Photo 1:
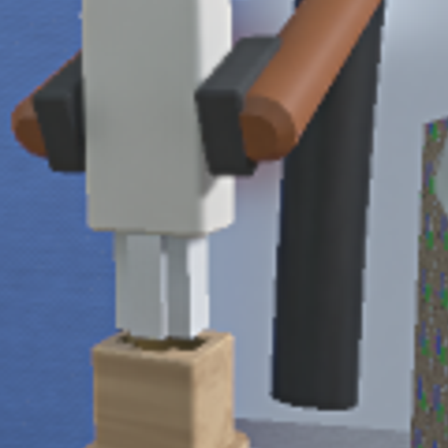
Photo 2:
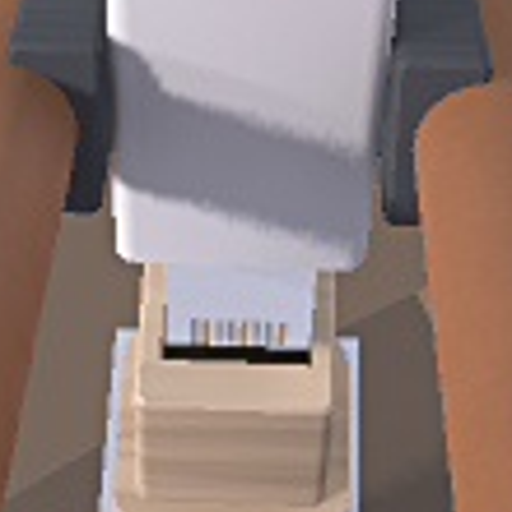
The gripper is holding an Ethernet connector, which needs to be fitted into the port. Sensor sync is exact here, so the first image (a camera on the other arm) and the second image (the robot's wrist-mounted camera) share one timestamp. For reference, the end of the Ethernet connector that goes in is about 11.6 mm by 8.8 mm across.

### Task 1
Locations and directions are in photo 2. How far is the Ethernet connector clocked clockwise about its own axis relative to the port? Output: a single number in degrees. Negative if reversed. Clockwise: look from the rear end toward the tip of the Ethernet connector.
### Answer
0.0
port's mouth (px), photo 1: (163, 339)
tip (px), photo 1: (162, 329)
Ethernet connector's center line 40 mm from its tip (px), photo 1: (156, 52)
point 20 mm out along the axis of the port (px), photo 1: (160, 204)
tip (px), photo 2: (238, 312)
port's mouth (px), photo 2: (237, 324)
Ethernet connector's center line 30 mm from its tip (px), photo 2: (248, 79)
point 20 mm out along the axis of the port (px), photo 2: (244, 179)
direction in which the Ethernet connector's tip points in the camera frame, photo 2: [-0.04, 0.69, 0.73]
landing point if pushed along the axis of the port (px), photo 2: (237, 323)
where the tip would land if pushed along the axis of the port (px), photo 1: (162, 339)
